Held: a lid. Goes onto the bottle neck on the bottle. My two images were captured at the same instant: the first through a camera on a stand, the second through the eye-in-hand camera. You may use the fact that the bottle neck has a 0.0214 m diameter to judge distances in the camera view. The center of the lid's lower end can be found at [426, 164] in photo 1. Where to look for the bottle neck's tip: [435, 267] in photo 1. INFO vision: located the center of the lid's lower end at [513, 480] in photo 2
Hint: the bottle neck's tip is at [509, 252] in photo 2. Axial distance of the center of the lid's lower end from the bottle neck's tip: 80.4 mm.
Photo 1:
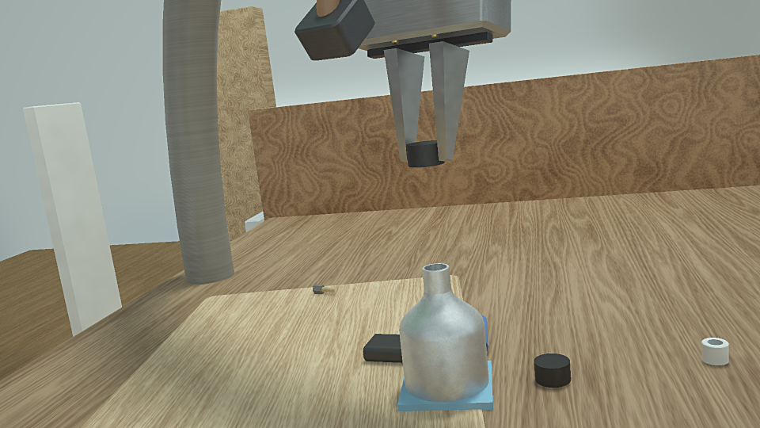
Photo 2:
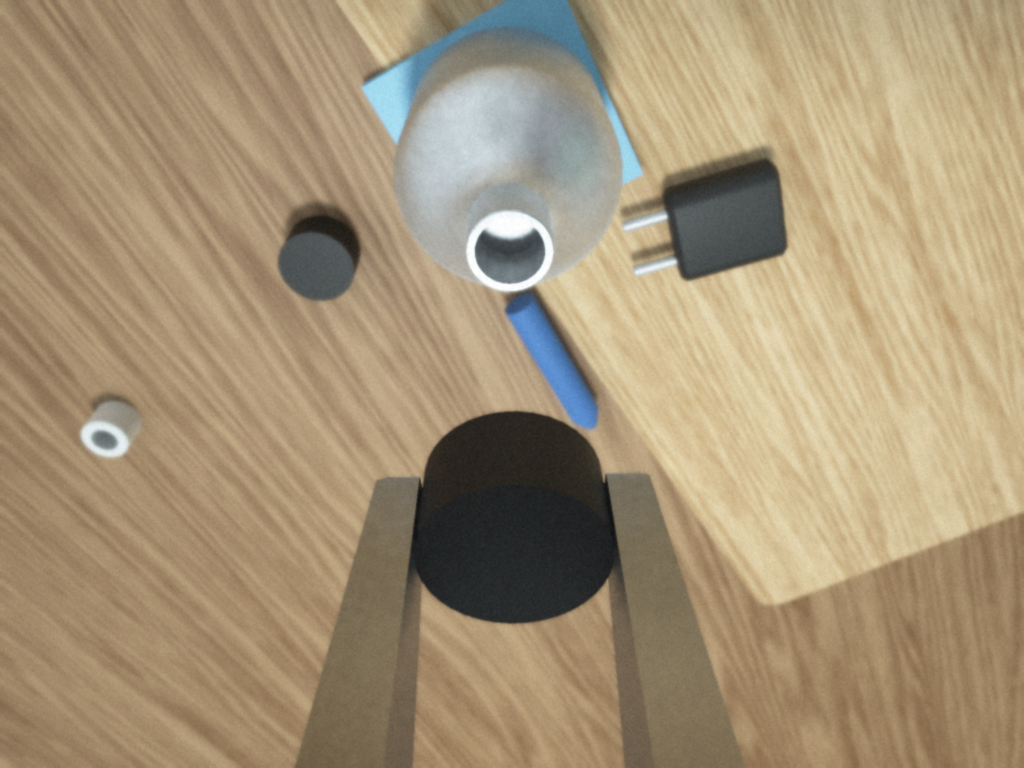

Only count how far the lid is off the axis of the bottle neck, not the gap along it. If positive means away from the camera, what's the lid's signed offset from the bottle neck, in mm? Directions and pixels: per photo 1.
+0.7 mm

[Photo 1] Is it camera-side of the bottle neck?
No.

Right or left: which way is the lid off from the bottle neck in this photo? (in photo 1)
It's off to the right.

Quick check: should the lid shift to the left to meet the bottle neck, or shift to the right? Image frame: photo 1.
It should shift to the left.

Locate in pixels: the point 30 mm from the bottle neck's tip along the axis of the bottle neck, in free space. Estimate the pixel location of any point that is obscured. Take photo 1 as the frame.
[431, 229]

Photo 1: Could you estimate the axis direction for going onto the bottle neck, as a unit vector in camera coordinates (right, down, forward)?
[0.11, 0.97, 0.20]

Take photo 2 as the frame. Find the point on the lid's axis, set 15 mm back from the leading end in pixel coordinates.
[514, 553]

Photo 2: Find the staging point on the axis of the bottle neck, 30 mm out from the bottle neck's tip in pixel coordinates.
[511, 314]

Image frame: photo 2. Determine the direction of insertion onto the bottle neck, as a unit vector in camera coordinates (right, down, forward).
[-0.01, -0.57, 0.82]

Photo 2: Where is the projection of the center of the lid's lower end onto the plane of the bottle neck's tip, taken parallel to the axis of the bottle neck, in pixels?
[508, 256]

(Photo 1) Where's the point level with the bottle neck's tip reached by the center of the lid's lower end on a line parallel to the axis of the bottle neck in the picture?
[436, 266]

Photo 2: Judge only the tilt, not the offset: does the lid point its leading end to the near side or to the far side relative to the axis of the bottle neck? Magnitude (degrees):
0°
